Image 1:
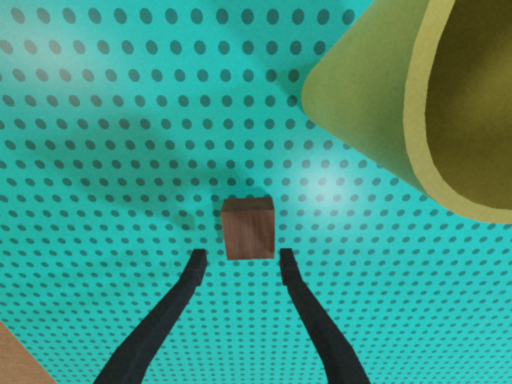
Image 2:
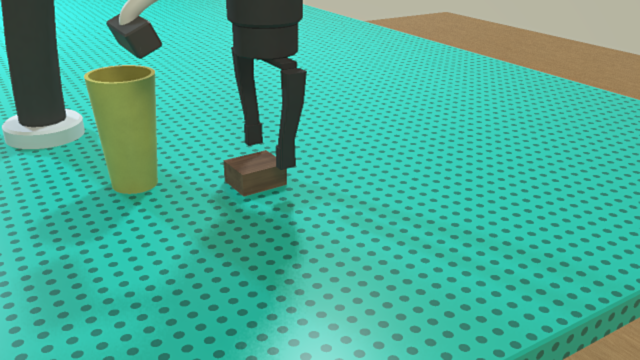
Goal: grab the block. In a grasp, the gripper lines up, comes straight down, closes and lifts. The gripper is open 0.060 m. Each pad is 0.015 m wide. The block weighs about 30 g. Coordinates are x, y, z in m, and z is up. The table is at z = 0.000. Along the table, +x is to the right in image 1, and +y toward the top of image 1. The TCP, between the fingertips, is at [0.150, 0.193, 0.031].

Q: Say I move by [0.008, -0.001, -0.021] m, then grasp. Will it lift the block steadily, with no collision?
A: Yes
